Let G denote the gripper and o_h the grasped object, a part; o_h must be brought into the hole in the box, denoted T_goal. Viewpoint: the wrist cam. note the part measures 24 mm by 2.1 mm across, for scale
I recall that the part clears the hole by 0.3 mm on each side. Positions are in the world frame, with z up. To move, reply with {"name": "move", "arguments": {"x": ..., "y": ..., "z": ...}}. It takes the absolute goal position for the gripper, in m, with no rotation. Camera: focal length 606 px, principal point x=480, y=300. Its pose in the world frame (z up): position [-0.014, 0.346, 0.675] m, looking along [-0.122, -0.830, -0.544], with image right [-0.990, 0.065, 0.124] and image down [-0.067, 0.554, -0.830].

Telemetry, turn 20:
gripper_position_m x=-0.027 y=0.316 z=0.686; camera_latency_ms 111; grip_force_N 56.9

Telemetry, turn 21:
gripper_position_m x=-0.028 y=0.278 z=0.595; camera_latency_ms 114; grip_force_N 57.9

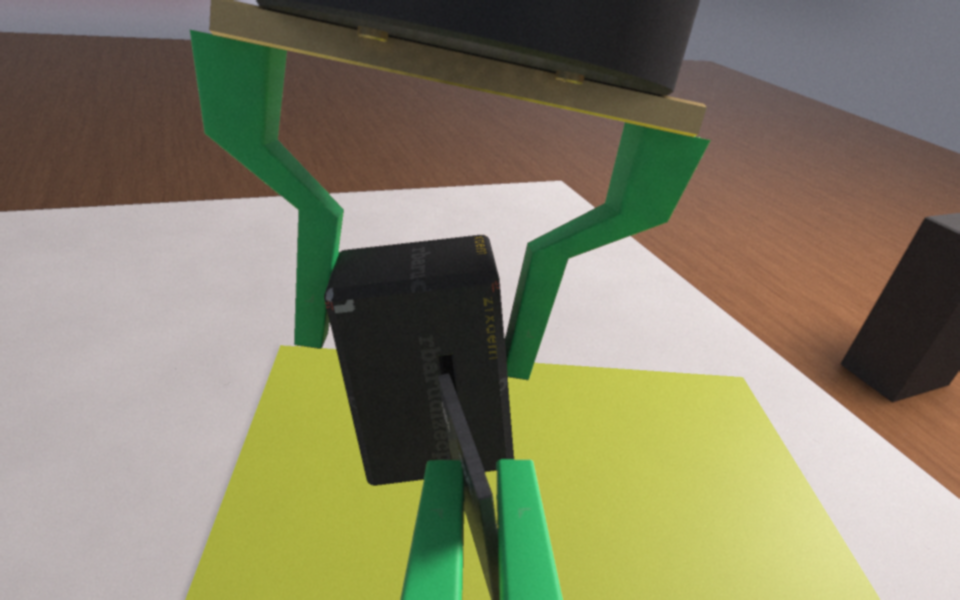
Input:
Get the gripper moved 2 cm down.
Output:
{"name": "move", "arguments": {"x": -0.028, "y": 0.278, "z": 0.575}}

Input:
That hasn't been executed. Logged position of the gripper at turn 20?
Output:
x=-0.027 y=0.316 z=0.686

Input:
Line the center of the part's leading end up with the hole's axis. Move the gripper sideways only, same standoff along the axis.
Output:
{"name": "move", "arguments": {"x": -0.029, "y": 0.278, "z": 0.592}}
